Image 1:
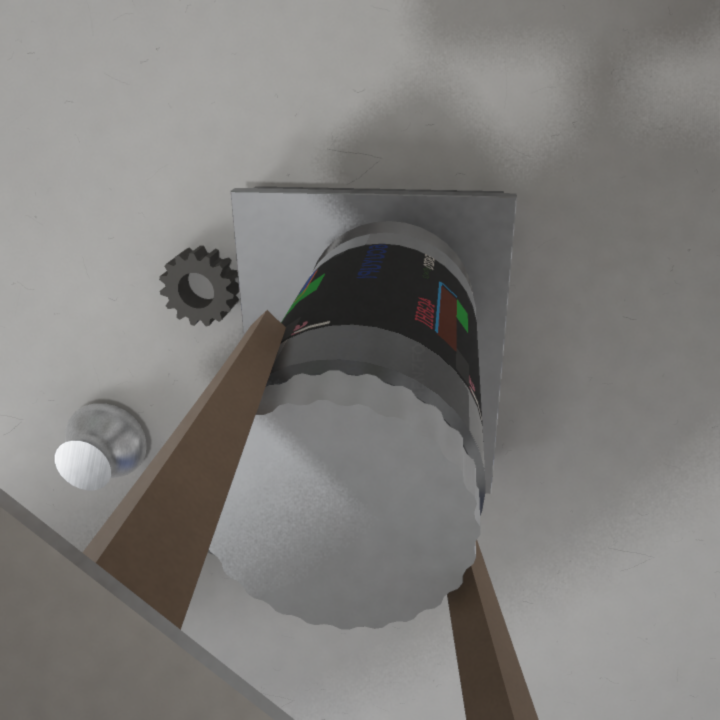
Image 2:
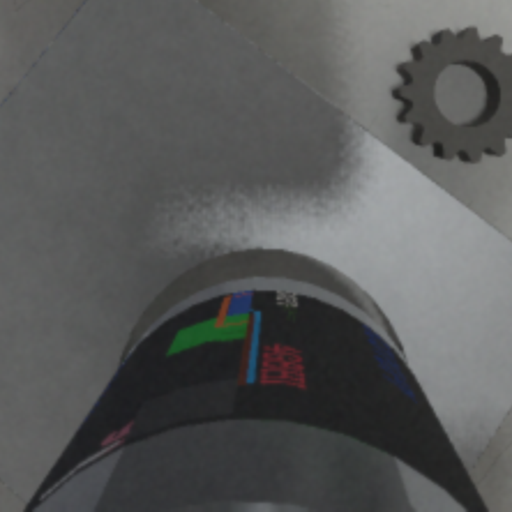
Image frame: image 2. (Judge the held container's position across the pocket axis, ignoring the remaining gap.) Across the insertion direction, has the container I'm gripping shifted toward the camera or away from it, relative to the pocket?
It has shifted away from the camera.

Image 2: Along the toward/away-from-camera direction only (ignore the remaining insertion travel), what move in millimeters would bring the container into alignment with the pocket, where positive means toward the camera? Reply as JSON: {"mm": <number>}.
{"mm": 2}
